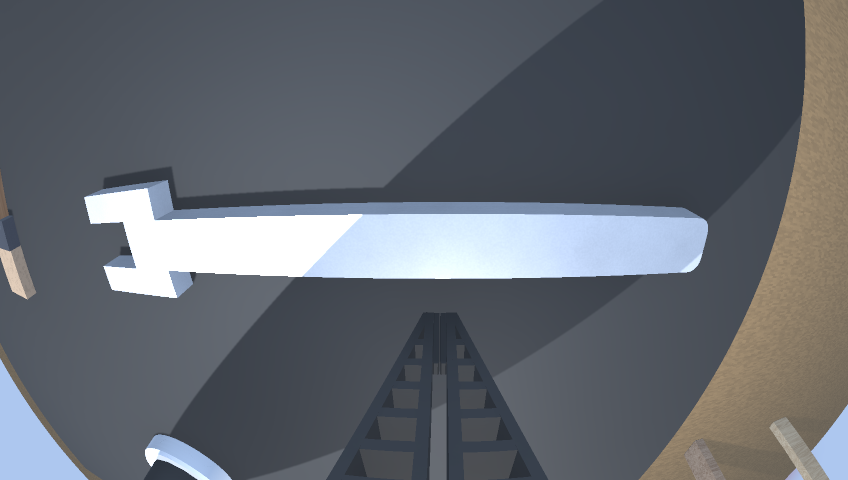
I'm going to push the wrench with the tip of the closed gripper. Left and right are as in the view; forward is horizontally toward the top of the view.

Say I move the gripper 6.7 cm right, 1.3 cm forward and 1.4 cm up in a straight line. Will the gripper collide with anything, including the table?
No
